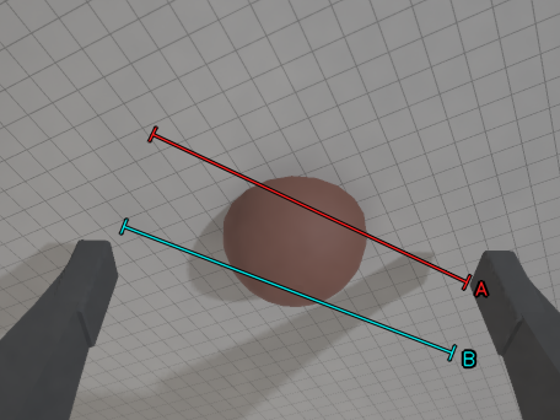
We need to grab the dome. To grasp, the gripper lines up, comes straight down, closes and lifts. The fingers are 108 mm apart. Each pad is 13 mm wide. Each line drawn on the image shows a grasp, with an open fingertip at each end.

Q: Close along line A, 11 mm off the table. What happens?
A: It slips out of the fingers as they lift.
